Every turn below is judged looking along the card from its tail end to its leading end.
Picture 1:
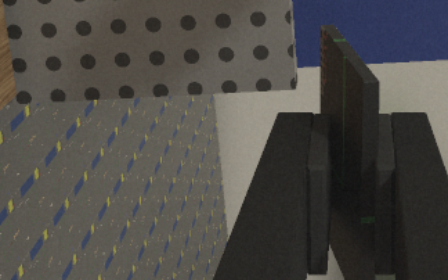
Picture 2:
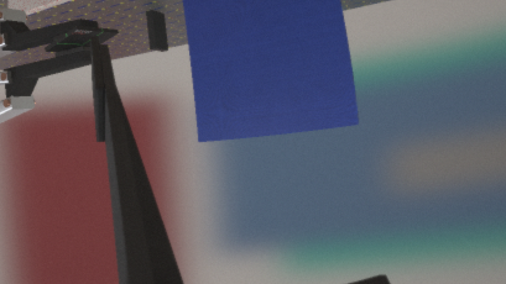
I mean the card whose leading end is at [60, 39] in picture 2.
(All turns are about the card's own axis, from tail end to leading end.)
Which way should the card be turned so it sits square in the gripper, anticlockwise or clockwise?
anticlockwise
